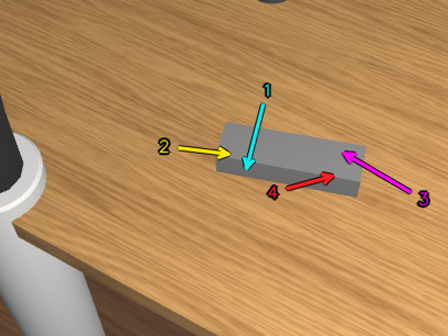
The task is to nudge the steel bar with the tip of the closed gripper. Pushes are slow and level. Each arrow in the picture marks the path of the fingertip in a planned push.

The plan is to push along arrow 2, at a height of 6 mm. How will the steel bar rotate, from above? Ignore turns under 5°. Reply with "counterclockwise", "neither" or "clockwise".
neither
